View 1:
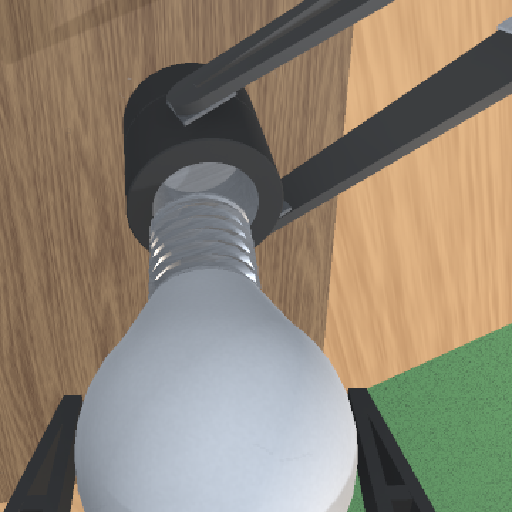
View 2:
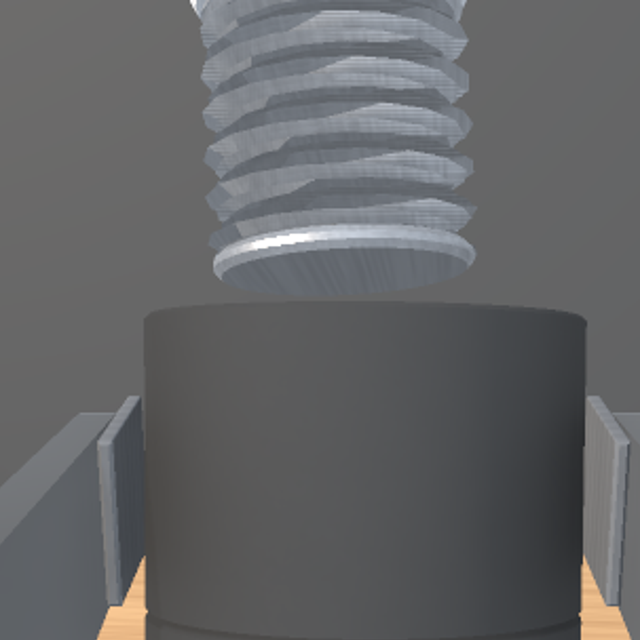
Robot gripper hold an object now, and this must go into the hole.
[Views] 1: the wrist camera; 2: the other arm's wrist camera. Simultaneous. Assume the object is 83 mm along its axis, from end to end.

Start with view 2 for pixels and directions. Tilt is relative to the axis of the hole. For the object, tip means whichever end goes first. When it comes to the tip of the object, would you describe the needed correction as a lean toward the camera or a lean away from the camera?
Away
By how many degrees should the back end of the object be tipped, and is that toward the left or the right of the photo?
3.2°, toward the right.
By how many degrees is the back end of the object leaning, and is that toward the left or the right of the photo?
3.2°, toward the left.
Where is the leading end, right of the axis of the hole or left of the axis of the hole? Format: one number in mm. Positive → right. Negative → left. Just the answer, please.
-2.0
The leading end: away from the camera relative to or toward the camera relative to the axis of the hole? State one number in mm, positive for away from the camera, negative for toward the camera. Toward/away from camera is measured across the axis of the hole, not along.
3.2
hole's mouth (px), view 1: (206, 207)
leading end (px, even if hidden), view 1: (199, 228)
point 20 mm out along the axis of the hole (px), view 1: (216, 258)
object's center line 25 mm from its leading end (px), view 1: (206, 305)
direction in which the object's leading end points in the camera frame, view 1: [-0.08, -0.61, 0.79]
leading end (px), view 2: (344, 273)
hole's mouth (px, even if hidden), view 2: (365, 317)
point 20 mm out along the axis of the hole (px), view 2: (367, 101)
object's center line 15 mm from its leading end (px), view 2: (337, 118)
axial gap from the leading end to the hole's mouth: 4.4 mm
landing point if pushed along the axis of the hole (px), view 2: (344, 320)
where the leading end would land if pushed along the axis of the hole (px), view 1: (198, 217)
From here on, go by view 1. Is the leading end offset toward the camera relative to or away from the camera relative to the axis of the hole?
away
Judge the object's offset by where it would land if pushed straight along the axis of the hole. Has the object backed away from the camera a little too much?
Yes
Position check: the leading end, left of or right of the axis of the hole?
left
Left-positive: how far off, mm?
2.6 mm
